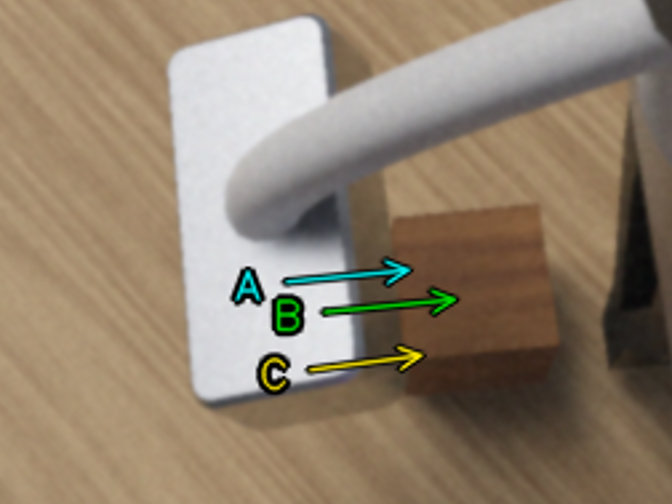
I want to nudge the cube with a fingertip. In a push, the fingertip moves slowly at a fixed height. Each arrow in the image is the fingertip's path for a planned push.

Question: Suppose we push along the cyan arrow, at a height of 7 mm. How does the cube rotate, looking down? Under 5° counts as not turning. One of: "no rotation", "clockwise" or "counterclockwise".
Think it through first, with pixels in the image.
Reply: The push goes from (286, 281) to (407, 270).
In the image, it goes mostly right.
The center of mass is at (470, 301). Projected to the push's height, it's at (467, 313).
The push's line passes above the center of mass.
Pushing right, above the center of mass, turns it clockwise.
Answer: clockwise
